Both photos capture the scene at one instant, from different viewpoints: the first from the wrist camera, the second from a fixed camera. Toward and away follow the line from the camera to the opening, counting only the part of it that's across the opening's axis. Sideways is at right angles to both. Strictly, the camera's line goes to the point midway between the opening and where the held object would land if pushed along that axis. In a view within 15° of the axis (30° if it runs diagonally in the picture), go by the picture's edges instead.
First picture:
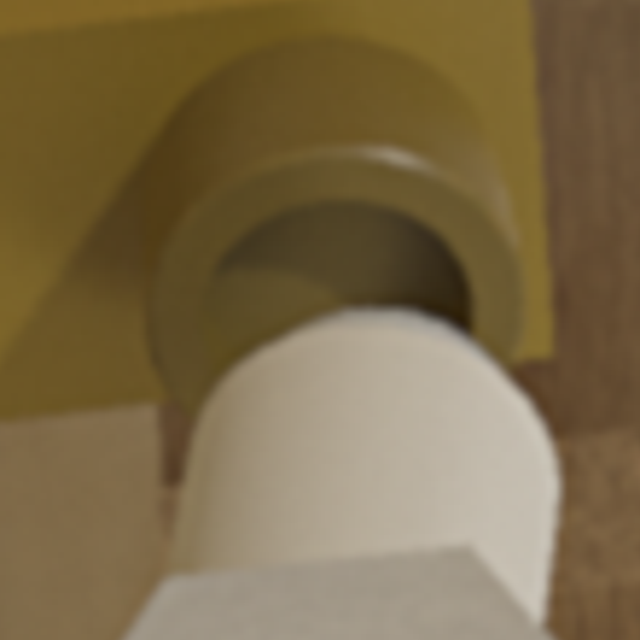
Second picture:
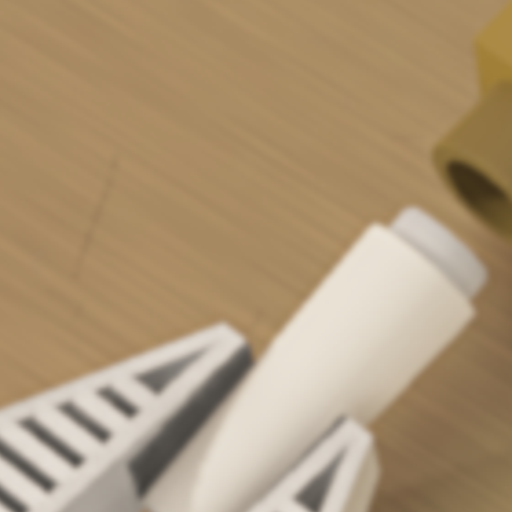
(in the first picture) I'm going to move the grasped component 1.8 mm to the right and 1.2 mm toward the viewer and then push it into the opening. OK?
No. That move goes the wrong way. Tilt the grasped component's tail end 10° to the right and 2° away from the viewer, pivoting on its leading end. Shift the grasped component 1.8 mm to the left and 1.2 mm toward the viewer. Then slide it straight in.
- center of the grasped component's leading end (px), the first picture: (382, 426)
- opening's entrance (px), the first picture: (337, 319)
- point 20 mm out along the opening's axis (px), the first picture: (362, 514)
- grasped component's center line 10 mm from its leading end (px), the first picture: (365, 526)
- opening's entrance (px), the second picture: (487, 199)
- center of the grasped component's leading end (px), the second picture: (448, 242)
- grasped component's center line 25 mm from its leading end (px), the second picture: (341, 361)
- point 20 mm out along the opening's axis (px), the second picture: (402, 287)
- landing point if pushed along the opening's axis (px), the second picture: (491, 197)
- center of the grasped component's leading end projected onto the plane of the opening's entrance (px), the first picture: (368, 331)
